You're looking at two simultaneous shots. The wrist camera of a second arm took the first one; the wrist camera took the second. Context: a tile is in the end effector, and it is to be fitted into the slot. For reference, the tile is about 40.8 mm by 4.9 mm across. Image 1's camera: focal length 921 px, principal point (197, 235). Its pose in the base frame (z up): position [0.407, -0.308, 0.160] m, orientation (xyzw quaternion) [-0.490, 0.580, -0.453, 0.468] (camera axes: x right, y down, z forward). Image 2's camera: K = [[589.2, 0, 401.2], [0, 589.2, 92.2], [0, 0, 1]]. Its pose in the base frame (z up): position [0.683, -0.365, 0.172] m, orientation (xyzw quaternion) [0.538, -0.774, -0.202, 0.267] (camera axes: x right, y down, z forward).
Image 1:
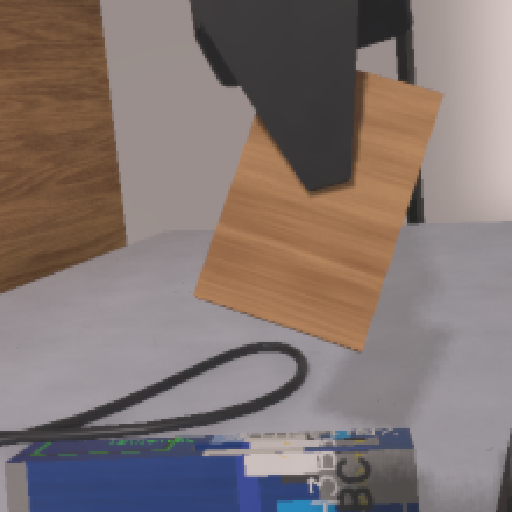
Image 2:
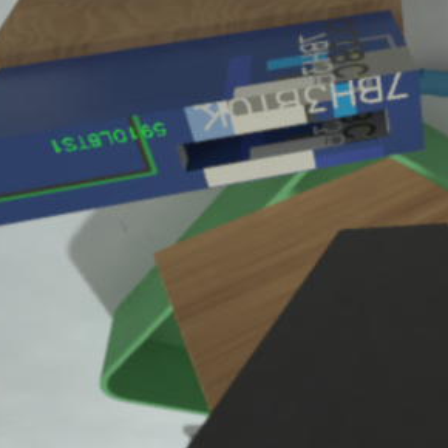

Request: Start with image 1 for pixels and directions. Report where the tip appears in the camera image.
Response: (276, 324)
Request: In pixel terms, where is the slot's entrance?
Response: (283, 443)
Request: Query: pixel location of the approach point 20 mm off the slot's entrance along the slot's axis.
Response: (277, 356)
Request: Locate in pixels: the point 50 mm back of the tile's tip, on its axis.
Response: (342, 125)
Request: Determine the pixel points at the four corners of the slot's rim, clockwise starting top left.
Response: (194, 443), (378, 436), (379, 444), (189, 451)
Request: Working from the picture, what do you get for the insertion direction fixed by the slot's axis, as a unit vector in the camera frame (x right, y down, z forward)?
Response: [0.08, 1.00, 0.01]
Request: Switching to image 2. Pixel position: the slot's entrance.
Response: (286, 140)
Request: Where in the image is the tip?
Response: (285, 213)
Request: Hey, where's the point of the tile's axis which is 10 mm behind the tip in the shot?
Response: (308, 238)
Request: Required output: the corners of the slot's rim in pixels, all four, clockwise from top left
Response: (175, 144), (386, 108), (390, 136), (184, 172)
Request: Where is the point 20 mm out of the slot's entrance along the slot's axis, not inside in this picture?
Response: (288, 202)
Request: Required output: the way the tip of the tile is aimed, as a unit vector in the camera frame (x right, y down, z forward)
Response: [-0.51, -0.20, 0.83]
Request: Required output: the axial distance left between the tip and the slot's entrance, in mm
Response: 27.1 mm
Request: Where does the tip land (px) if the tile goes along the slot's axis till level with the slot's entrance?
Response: (283, 125)
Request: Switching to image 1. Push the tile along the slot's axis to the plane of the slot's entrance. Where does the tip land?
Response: (285, 440)
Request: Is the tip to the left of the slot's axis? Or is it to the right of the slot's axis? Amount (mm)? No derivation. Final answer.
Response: right, 0.3 mm
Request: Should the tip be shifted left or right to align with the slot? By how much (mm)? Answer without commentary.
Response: left, 0.3 mm
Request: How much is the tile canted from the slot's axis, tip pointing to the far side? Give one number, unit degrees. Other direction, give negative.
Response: -10
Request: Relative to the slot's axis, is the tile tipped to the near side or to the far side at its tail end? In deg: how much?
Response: far side, 10 degrees
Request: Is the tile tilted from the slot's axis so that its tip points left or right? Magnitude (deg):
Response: left, 23 degrees
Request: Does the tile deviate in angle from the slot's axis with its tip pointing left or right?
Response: left
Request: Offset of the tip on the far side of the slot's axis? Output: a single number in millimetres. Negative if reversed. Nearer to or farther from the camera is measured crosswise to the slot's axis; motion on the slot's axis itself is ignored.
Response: 3.6
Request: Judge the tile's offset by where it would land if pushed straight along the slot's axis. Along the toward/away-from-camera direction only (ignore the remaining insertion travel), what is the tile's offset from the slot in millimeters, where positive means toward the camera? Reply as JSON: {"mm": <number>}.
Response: {"mm": -3.6}
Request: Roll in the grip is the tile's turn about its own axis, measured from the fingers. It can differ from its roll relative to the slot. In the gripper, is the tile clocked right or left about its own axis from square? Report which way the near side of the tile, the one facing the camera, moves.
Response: left
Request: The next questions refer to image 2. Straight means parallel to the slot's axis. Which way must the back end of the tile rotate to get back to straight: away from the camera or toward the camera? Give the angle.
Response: Away from the camera, 16°
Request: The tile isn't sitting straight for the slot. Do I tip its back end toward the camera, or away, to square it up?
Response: Away
